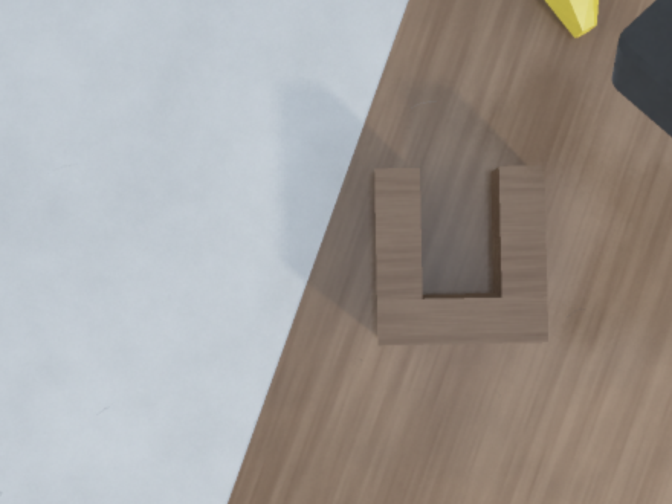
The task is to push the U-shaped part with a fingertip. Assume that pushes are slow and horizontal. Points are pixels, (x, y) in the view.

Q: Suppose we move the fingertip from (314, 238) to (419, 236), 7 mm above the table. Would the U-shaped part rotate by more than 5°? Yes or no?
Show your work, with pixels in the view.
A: In the view, it goes mostly right.
The center of mass is at (458, 266).
The push's line passes above the center of mass.
Pushing right, above the center of mass, turns it clockwise.
Answer: Yes
